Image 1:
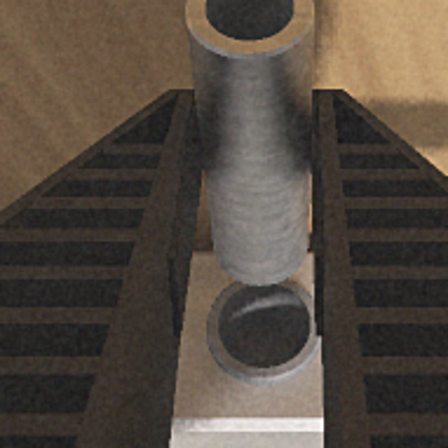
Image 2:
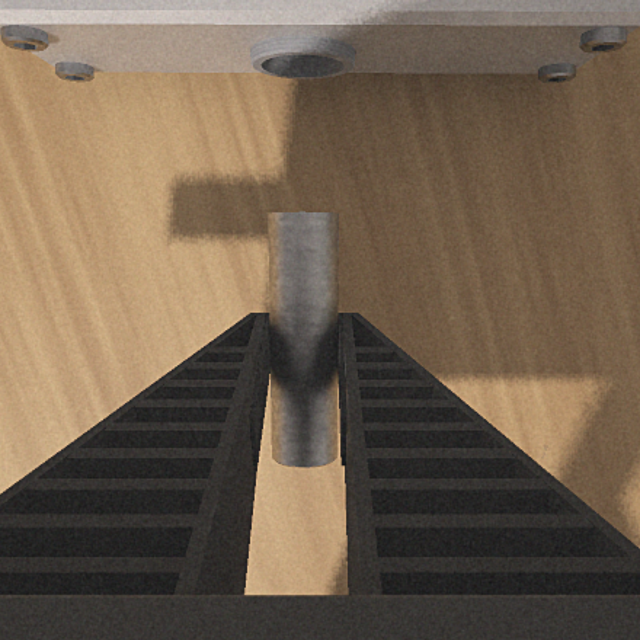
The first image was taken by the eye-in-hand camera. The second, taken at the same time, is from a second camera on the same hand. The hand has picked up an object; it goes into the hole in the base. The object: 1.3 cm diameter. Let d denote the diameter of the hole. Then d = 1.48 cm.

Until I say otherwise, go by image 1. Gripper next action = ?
It's lined up and straight, so slide it straight in.
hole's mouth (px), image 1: [264, 324]
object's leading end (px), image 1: [261, 243]
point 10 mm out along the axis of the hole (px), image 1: [263, 295]
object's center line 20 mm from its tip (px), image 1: [257, 160]
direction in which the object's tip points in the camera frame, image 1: [0.00, 0.58, 0.81]
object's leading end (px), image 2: [303, 213]
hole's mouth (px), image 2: [303, 66]
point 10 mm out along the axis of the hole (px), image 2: [303, 125]
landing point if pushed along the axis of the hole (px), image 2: [303, 66]
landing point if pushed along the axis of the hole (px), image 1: [264, 324]
